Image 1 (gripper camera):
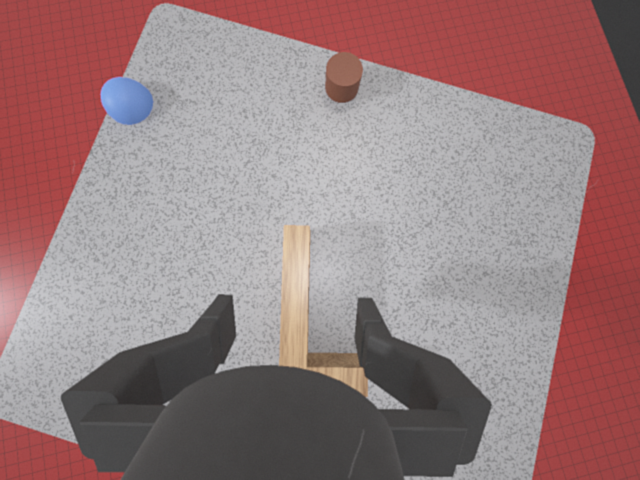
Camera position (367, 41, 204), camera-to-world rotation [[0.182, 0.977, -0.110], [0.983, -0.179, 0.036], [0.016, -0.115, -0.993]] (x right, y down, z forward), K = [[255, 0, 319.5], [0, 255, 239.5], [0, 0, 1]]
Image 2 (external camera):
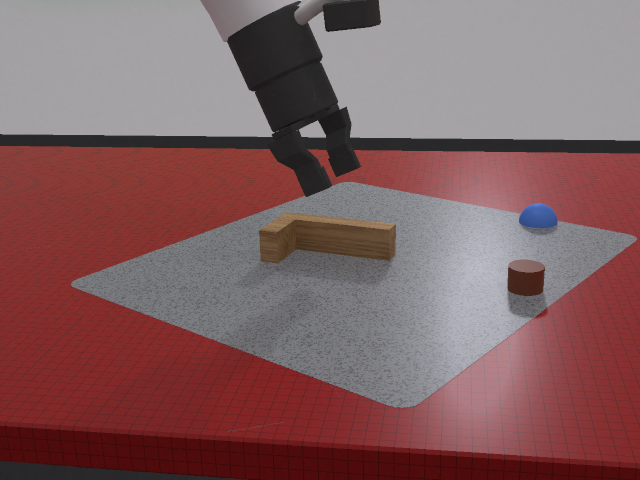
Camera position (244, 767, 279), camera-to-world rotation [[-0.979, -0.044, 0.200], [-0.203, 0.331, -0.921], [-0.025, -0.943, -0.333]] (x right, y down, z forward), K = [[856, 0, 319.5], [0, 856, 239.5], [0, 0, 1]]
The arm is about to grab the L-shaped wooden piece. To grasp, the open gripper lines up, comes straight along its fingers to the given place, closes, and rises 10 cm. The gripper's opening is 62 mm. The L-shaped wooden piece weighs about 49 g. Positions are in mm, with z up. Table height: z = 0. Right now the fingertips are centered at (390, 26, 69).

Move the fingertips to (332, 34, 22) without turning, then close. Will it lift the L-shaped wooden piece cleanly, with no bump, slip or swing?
Yes.
